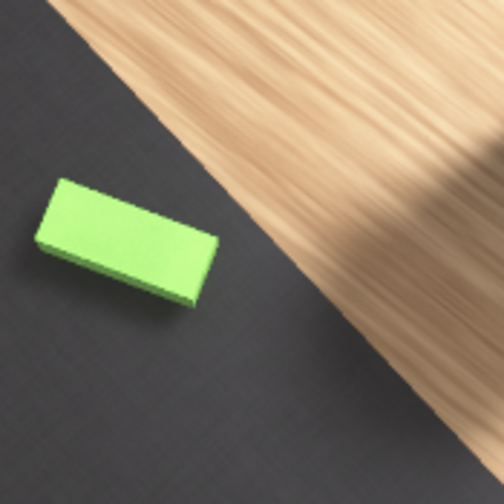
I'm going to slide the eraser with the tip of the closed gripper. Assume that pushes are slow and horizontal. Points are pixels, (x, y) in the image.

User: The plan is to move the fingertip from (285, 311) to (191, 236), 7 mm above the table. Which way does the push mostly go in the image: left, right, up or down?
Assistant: left

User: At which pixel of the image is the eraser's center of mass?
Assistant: (127, 244)

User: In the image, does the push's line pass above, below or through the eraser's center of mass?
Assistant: Above it

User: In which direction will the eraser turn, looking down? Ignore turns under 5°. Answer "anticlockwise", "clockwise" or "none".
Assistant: anticlockwise
